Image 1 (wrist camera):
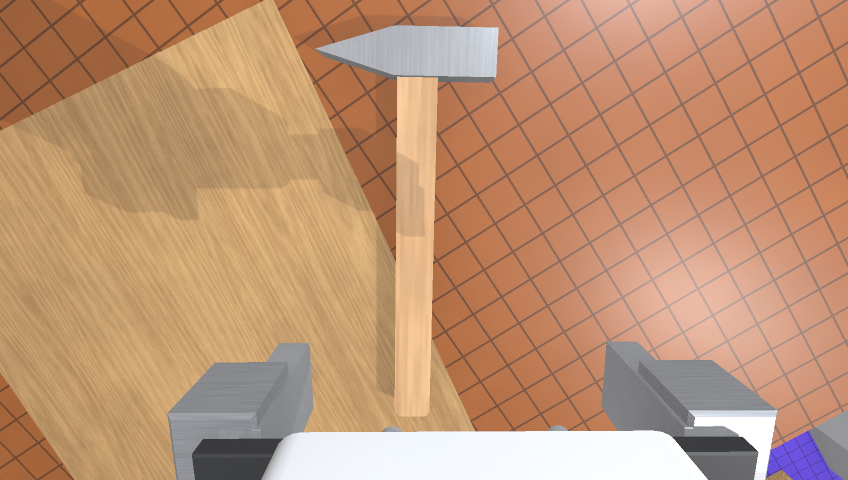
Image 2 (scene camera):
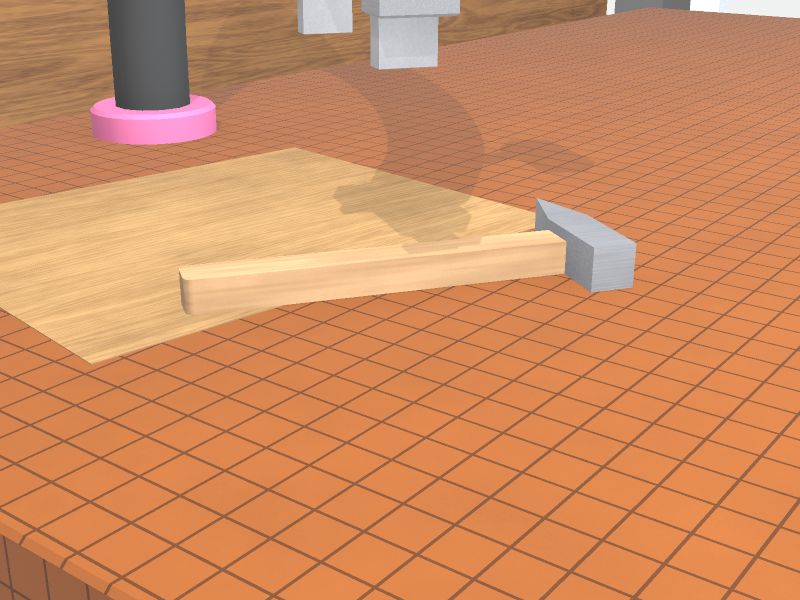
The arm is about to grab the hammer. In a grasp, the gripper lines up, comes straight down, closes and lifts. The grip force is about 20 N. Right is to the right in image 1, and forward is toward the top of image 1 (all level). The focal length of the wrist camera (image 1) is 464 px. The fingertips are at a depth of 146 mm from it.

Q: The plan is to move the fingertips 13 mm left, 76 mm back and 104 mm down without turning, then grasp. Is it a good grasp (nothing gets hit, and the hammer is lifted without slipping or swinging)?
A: No.

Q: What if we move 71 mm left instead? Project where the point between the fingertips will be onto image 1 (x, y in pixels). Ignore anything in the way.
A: (231, 374)
